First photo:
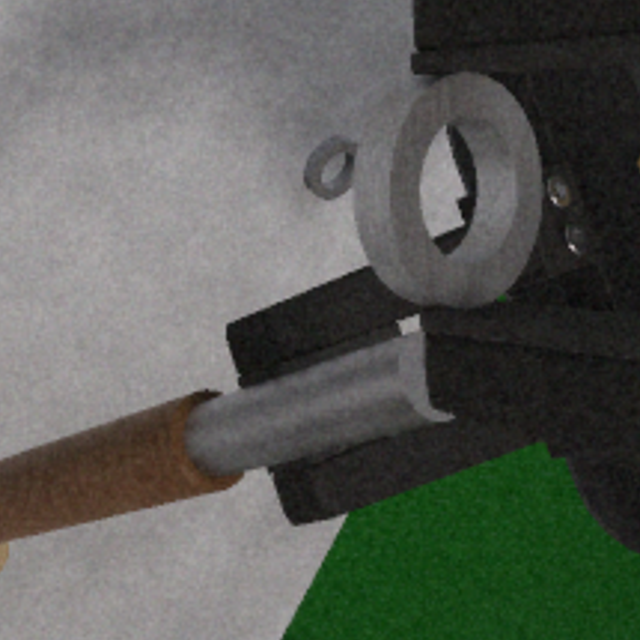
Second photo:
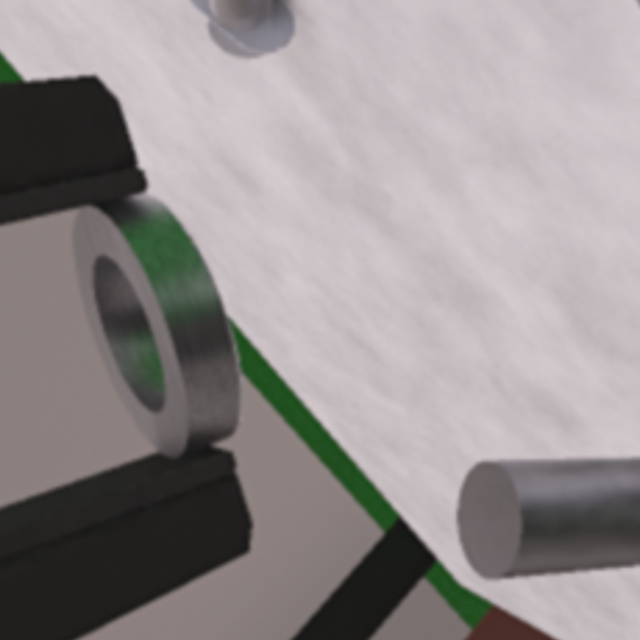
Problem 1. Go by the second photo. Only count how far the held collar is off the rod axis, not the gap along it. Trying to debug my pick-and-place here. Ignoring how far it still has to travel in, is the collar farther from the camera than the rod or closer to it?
Farther
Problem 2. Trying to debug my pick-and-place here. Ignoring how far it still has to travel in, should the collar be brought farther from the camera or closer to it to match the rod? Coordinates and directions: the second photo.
Closer
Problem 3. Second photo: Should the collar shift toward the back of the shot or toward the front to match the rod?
Toward the front
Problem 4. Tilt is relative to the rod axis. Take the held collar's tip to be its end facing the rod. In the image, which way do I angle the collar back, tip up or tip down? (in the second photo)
Tip down
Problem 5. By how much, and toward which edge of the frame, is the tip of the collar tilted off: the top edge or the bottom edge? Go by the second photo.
19.1° toward the top edge
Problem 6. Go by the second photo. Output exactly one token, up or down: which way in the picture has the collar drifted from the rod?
up
